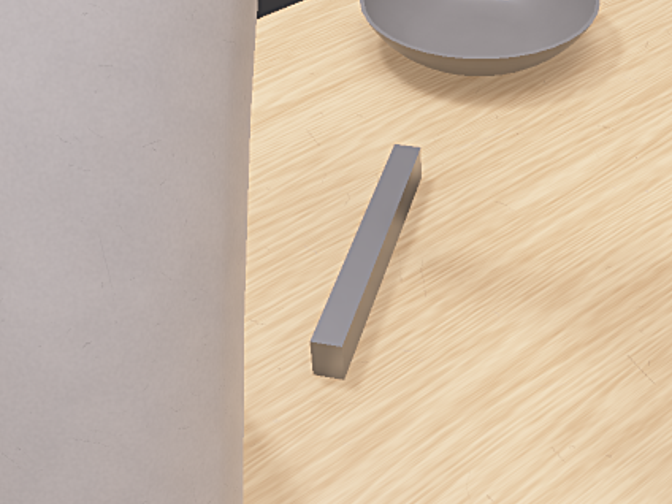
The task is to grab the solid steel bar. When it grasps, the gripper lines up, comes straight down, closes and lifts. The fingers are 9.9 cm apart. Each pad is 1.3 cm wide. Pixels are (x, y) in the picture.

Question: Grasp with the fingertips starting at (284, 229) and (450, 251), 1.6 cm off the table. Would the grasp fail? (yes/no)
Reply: no
